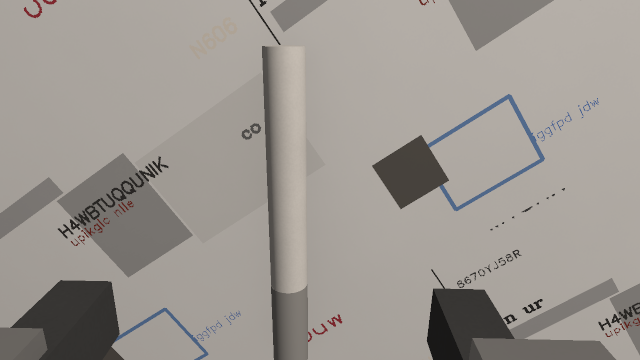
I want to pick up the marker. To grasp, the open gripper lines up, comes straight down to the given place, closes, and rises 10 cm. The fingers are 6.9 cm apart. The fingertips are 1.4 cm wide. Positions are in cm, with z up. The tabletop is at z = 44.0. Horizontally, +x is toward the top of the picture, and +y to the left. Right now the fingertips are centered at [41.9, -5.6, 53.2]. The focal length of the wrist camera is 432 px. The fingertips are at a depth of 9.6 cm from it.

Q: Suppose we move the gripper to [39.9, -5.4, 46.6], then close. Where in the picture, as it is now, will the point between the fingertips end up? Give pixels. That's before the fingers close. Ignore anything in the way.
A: [289, 247]

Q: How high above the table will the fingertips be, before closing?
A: 2.6 cm

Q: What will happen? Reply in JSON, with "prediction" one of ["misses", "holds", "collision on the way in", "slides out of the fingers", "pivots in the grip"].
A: {"prediction": "misses"}

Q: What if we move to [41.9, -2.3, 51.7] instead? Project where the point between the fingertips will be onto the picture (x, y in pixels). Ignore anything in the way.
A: [152, 272]

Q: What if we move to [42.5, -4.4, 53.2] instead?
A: [217, 287]

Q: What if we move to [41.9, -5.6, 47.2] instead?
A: [292, 205]

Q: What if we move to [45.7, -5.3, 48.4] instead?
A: [276, 103]
